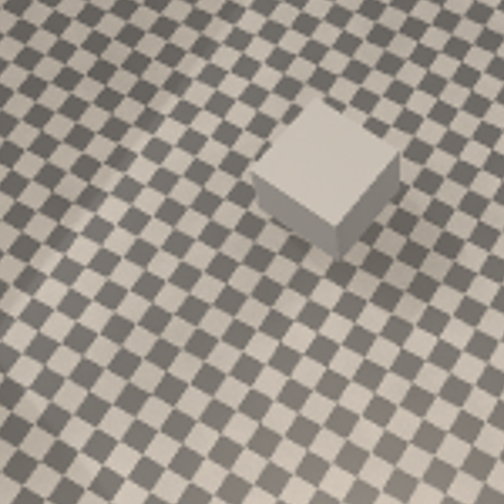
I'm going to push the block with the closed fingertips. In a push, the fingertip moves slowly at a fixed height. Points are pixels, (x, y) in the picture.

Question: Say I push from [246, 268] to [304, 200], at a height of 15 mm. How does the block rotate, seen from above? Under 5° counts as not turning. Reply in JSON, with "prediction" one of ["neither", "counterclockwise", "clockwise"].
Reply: {"prediction": "neither"}
